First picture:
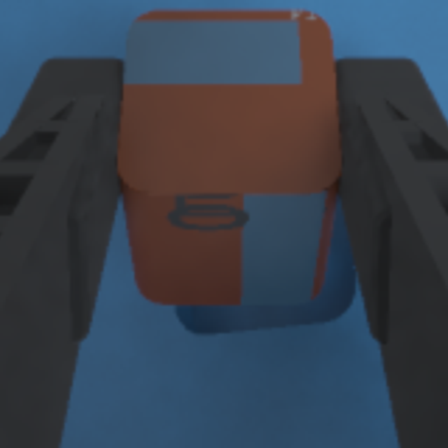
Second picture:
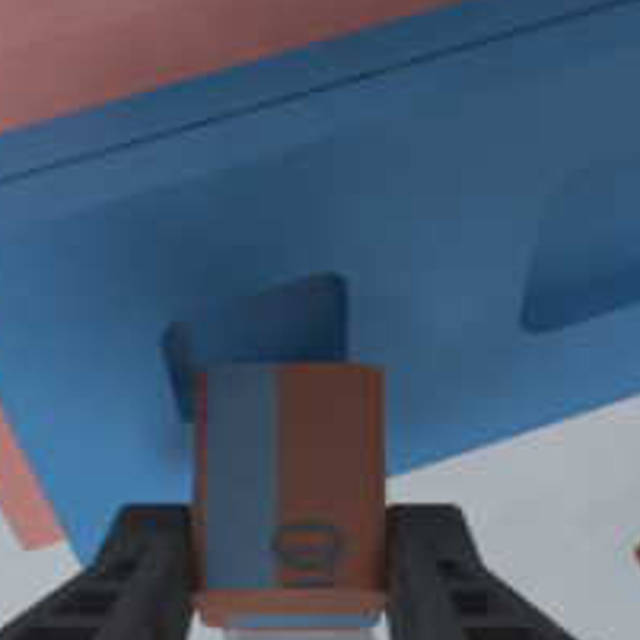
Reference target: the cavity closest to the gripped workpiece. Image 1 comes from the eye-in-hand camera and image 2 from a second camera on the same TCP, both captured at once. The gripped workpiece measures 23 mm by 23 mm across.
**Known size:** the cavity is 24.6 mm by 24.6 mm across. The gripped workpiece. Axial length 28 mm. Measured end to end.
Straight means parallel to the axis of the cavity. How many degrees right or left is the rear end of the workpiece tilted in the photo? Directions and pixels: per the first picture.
19.4° right.
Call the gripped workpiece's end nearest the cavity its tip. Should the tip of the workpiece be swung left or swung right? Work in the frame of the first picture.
It should be swung right.
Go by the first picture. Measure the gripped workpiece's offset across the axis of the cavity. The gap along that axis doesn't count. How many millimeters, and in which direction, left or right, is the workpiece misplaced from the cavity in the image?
1.3 mm, left
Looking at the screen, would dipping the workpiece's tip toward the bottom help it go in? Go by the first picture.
No
